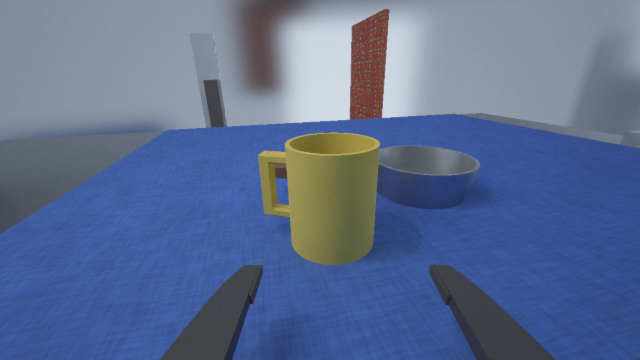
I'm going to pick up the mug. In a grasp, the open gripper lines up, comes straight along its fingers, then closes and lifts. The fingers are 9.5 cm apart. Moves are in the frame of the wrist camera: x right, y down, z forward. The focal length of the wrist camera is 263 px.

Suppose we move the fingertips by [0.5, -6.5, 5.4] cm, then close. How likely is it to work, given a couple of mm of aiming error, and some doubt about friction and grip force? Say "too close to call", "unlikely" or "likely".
too close to call

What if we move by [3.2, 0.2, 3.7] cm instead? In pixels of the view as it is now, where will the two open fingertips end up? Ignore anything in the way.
[318, 253] and [452, 253]

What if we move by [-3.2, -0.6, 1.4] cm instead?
[217, 251] and [368, 250]

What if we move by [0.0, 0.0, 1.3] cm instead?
[267, 261] and [420, 261]

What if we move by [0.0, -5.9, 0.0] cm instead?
[262, 165] and [429, 163]
